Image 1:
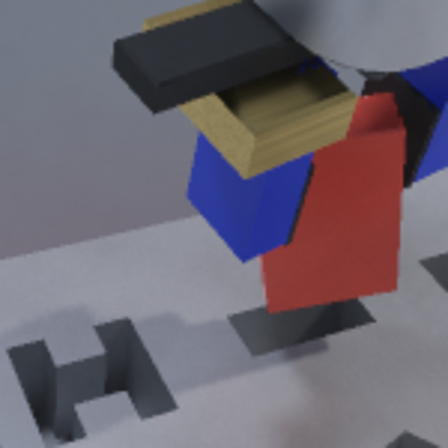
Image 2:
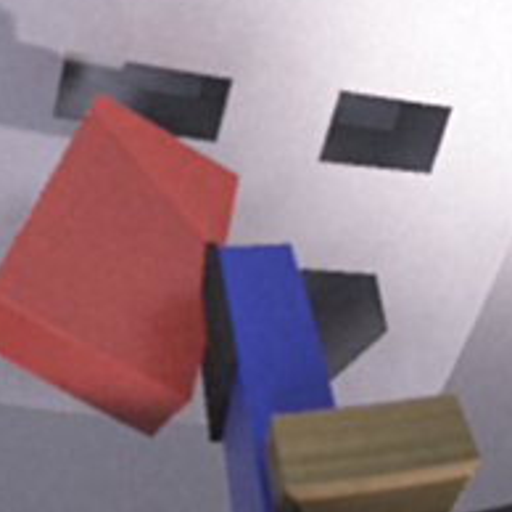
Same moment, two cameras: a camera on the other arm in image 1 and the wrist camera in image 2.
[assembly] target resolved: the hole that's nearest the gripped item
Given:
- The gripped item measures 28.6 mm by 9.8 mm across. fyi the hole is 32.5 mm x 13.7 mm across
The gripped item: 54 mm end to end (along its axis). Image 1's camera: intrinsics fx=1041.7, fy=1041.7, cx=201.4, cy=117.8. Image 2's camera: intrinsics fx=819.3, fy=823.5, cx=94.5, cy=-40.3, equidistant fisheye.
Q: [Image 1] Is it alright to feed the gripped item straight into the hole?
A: Not yet. Swing the gripped item's tail end 7 degrees right and 16 degrees to the far side, pivoting on its tip. Turn it 17 degrees counterclockwise, as seen from its tail end. Move the gripped item 0.43 cm left and 0.22 cm to the far side. Then push it straight in.

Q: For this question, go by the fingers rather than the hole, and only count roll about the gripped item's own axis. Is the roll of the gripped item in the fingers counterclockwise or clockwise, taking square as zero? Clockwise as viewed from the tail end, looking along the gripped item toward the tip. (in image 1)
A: clockwise

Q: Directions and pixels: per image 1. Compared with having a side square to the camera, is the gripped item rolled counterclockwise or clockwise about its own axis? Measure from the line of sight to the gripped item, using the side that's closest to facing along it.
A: counterclockwise
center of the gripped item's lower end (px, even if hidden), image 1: [328, 284]
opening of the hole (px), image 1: [301, 318]
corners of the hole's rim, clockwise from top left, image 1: [226, 316], [346, 283], [376, 321], [253, 357]
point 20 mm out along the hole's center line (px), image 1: [313, 252]
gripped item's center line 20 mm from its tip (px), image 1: [326, 231]
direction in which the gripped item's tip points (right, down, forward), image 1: [0.11, 0.67, 0.73]
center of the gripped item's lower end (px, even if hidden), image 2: [157, 152]
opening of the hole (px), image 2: [143, 98]
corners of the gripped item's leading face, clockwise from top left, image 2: [101, 94], [236, 174], [210, 208], [78, 130]
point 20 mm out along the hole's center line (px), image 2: [154, 144]
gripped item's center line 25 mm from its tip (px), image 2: [125, 236]
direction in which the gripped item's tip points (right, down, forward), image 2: [0.25, -0.30, 0.92]
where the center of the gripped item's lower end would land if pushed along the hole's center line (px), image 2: [149, 121]
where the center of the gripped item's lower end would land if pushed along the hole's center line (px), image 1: [319, 329]
